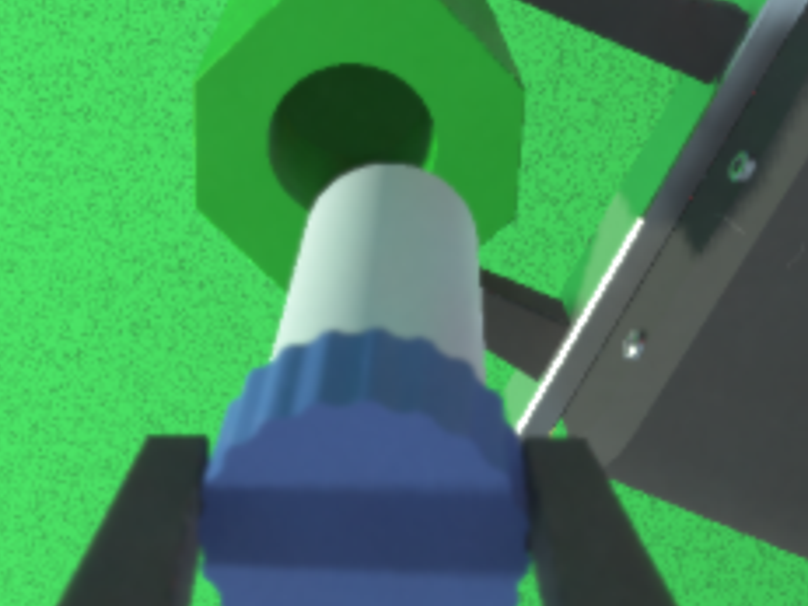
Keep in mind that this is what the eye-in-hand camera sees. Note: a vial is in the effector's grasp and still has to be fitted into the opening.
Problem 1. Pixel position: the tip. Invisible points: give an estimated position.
[391, 240]
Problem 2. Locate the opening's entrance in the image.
[351, 144]
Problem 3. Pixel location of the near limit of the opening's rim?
[349, 63]
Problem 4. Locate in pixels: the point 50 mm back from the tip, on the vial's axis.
[368, 461]
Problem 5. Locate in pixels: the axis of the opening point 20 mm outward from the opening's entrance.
[350, 199]
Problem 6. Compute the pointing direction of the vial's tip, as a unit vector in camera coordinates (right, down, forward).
[0.12, -0.34, 0.93]
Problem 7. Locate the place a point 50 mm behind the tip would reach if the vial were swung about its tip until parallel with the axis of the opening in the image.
[404, 467]
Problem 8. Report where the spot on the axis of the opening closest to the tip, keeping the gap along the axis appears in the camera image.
[350, 186]
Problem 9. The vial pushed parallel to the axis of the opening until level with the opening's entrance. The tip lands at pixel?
[388, 195]
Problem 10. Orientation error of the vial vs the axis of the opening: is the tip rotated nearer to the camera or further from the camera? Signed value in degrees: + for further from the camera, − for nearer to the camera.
1
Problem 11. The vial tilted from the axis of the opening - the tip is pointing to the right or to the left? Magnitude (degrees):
Right, 4 degrees
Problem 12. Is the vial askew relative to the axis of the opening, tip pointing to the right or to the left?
Right
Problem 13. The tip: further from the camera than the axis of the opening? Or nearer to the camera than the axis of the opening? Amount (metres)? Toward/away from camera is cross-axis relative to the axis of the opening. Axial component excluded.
Further, 0.008 m
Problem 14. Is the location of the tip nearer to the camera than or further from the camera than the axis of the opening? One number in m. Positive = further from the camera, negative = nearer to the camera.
0.008
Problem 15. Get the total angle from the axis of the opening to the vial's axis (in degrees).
4 degrees
